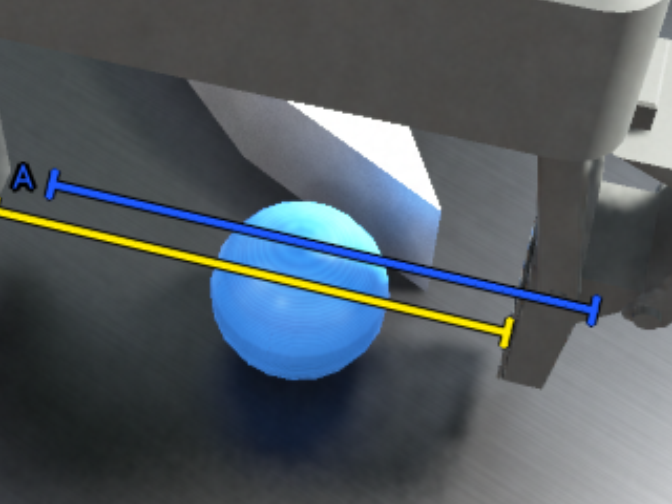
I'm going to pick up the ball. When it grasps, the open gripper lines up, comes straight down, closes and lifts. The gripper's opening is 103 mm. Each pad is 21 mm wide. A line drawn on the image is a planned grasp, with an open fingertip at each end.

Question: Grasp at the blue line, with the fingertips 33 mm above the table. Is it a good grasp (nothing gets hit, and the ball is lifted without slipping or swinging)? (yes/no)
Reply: no
